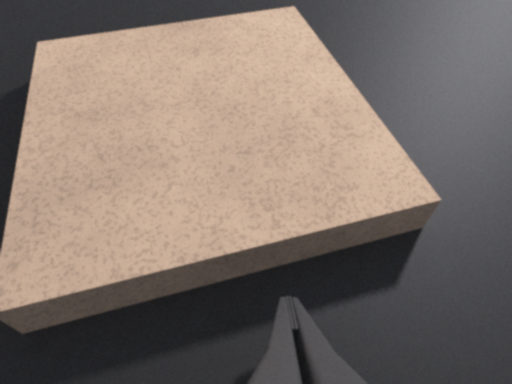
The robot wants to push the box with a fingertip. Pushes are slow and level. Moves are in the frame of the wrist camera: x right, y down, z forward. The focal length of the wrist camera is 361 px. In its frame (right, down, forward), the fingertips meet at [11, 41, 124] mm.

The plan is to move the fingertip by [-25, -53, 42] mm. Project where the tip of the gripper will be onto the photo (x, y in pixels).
[224, 166]

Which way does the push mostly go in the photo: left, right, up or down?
up

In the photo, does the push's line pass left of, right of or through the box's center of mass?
Through it

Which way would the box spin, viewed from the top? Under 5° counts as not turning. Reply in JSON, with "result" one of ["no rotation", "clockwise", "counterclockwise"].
{"result": "no rotation"}
